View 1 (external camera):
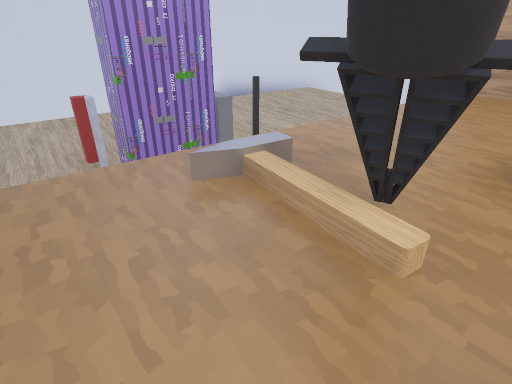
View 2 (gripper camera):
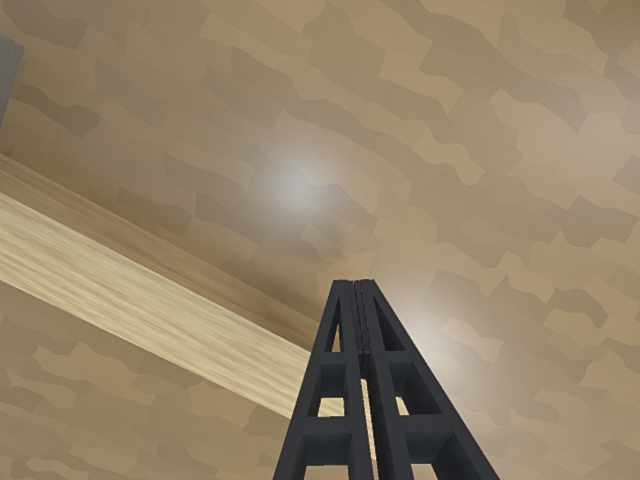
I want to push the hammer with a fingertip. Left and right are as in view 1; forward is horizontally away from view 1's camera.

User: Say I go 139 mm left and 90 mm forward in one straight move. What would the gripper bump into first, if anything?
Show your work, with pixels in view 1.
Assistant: Path of the gripper's tip: (384, 196) to (219, 155)
Height above the table: 19 mm to 19 mm
After 30 mm, a finger hits the hammer at (335, 186).
Answer: The hammer
